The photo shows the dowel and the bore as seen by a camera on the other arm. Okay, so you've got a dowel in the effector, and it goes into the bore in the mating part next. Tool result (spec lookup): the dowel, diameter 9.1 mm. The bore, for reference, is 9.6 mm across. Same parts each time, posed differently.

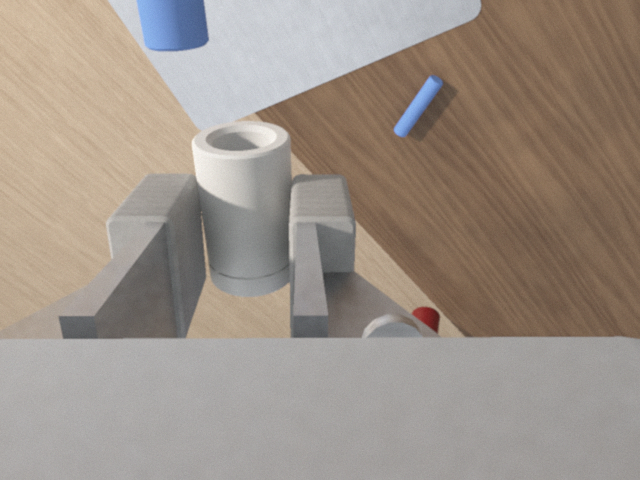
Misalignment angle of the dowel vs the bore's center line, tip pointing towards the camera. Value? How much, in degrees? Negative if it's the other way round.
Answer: 1.0

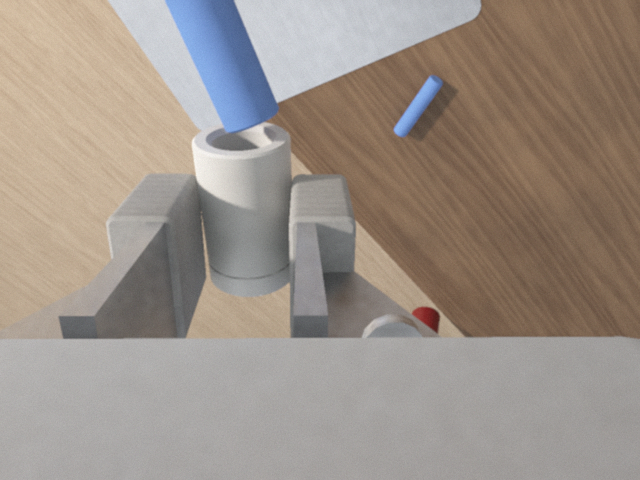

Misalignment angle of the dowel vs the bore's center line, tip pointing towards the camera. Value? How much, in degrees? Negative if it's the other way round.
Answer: 9.3

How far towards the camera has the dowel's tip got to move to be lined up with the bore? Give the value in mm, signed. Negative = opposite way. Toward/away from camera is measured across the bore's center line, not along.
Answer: -1

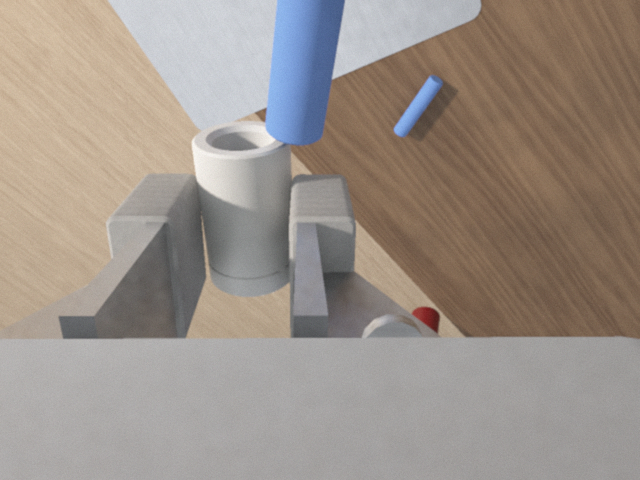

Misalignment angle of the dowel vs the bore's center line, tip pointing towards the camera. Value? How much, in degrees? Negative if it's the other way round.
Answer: -7.6

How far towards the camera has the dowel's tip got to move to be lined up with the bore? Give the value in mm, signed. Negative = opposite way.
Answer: -2

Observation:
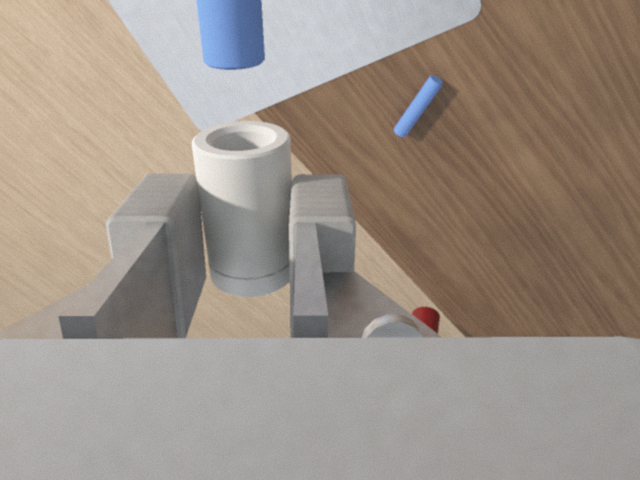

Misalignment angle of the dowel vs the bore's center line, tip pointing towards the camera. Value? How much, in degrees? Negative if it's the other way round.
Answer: 0.0

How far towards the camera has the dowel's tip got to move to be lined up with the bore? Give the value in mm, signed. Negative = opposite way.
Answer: 0

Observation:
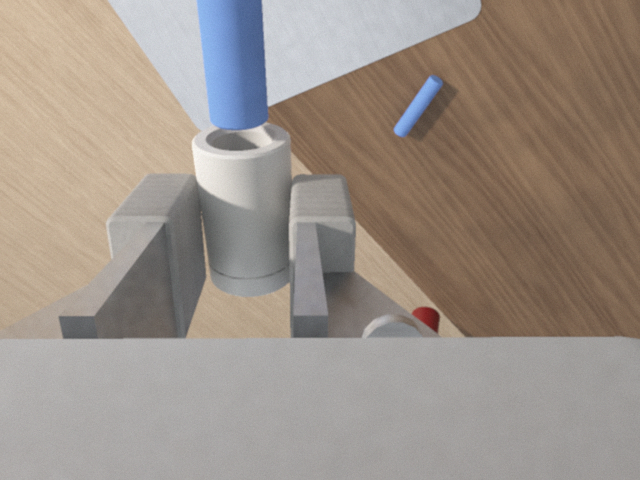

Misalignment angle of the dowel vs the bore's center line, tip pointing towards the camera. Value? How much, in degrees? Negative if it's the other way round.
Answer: -0.1

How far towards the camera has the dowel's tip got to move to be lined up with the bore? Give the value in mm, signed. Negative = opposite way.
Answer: 0

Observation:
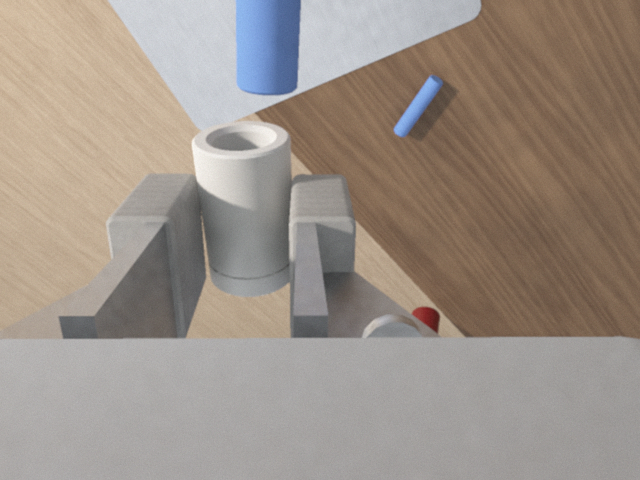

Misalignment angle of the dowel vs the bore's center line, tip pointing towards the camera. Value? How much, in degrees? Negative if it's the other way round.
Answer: 1.8

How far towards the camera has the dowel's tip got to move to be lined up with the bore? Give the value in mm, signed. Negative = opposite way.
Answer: -2

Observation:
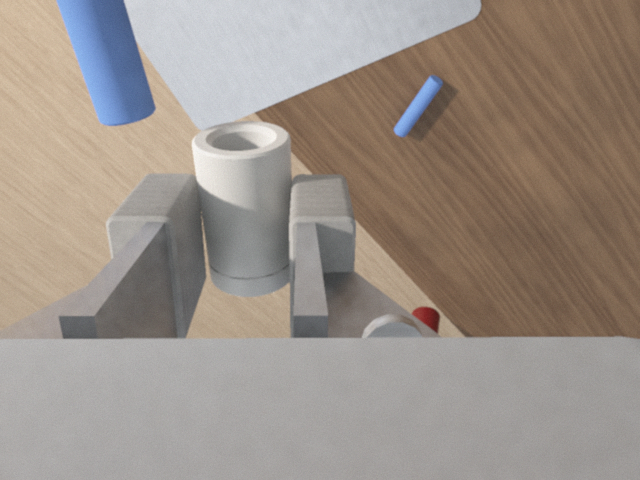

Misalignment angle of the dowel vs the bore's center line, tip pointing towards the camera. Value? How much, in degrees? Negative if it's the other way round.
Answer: 2.8

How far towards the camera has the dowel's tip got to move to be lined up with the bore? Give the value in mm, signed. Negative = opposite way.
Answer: 7

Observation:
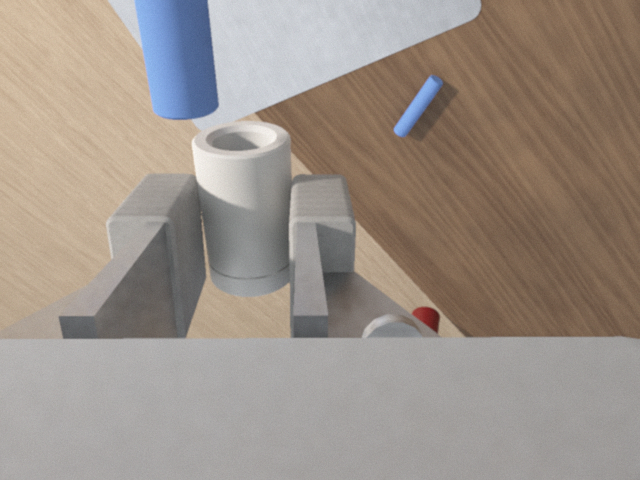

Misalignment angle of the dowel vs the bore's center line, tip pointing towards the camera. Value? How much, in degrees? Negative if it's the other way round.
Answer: 0.0

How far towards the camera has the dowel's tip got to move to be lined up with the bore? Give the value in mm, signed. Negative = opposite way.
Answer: -7
